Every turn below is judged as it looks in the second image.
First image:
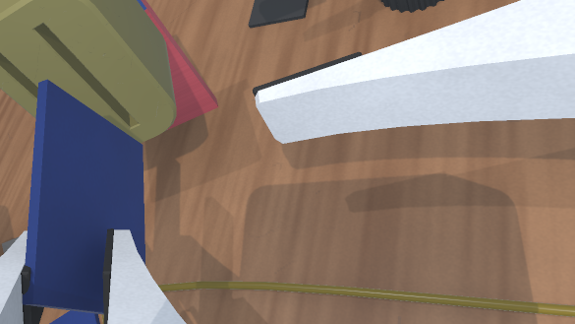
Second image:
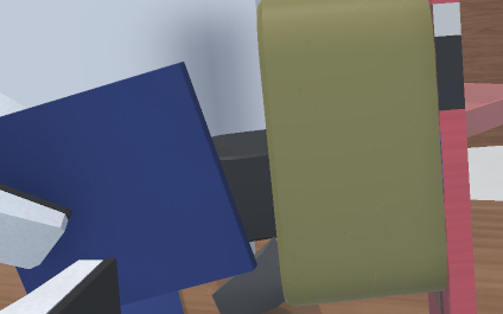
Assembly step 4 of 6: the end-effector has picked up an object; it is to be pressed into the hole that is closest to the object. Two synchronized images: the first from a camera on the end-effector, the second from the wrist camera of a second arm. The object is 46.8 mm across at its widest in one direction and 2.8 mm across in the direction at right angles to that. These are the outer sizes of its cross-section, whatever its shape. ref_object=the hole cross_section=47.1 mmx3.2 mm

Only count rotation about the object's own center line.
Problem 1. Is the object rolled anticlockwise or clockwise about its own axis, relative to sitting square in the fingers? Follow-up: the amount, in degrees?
31° clockwise

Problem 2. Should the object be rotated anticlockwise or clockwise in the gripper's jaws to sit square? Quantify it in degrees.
31° anticlockwise
